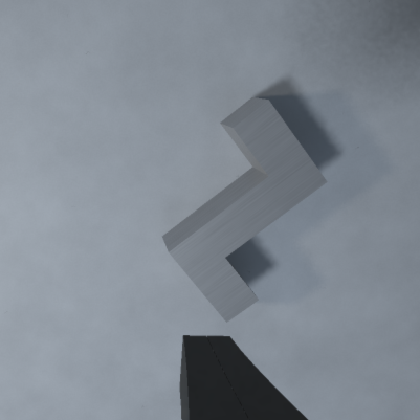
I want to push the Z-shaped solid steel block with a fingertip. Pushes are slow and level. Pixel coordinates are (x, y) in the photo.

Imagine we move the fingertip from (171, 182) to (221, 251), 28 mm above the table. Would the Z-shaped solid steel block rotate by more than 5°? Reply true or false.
true
